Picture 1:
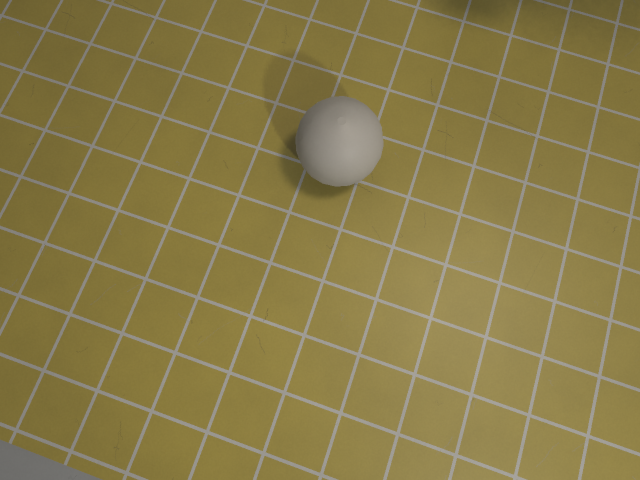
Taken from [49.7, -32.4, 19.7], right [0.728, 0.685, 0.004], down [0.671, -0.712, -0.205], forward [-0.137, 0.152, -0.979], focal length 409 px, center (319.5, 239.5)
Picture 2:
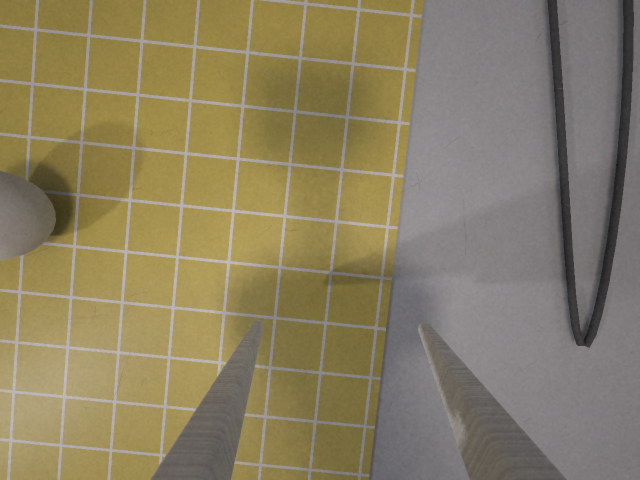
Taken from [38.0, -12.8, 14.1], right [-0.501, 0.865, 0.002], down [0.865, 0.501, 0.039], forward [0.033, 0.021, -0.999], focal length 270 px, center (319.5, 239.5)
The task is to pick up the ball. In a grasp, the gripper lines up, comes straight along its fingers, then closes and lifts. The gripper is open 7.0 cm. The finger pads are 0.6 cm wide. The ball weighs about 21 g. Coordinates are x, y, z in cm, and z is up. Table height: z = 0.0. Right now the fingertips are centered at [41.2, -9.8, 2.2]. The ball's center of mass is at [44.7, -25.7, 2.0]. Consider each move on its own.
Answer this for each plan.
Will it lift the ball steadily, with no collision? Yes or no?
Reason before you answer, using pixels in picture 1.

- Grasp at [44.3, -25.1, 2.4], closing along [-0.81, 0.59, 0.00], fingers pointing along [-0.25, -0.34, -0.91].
Open fingertips: [326, 57] and [356, 195]
Their height above the table: 2.4 cm
Way in: clear.
The fingers overlap it by 1.6 cm from their tips.
Width at the pads: 3.8 cm
Once gripped, the pads press on it about 15° from head-on.
Weight: about 21 g
Center of mass: [339, 142]
The pads can hold that.
Answer: Yes

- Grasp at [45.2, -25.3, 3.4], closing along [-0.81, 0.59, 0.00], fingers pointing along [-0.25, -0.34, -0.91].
Open fingertips: [339, 58] and [372, 205]
Their height above the table: 3.4 cm
Way in: clear.
The fingers overlap it by 0.6 cm from their tips.
They meet a corner or a slope.
That's too steep for friction to hold.
Answer: No

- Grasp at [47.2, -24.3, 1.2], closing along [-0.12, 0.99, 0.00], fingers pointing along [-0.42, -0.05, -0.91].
Open fingertips: [352, 219] and [435, 109]
Their height above the table: 1.2 cm
Way in: clear.
Between the pads: nothing. They close 0.4 cm to the side of it.
Answer: No

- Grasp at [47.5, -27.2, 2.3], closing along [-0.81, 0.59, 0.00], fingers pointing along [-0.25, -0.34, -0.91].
Open fingertips: [346, 130] and [379, 279]
Their height above the table: 2.3 cm
Way in: a finger hits the ball at [359, 112].
Answer: No

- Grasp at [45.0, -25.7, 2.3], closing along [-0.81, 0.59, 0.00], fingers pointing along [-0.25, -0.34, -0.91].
Open fingertips: [329, 75] and [359, 215]
Their height above the table: 2.3 cm
Way in: clear.
The fingers overlap it by 1.7 cm from their tips.
Width at the pads: 3.9 cm
Once gripped, the pads press on it about 15° from head-on.
Weight: about 21 g
Center of mass: [339, 142]
The pads can hold that.
Answer: Yes
